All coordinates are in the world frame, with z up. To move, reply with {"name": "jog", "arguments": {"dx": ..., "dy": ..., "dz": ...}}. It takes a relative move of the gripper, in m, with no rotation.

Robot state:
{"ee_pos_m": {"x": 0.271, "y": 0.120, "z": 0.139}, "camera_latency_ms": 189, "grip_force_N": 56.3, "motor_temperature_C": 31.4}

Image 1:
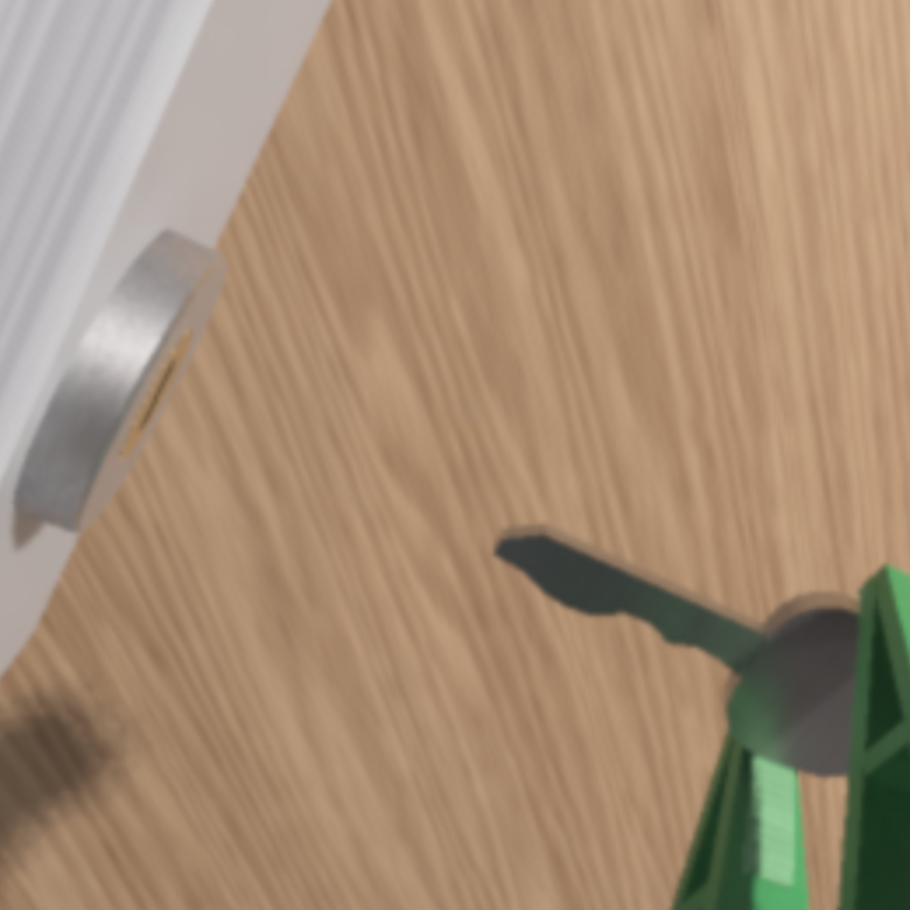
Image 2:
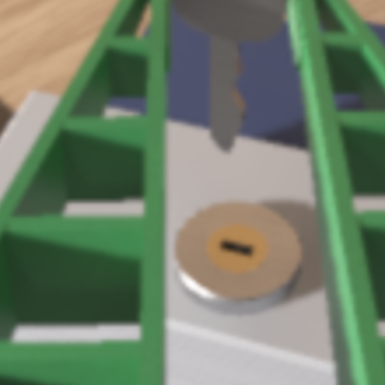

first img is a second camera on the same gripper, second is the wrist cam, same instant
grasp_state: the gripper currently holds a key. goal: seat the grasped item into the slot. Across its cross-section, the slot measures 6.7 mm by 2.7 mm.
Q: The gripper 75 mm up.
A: {"name": "jog", "arguments": {"dx": 0.000, "dy": 0.000, "dz": 0.075}}
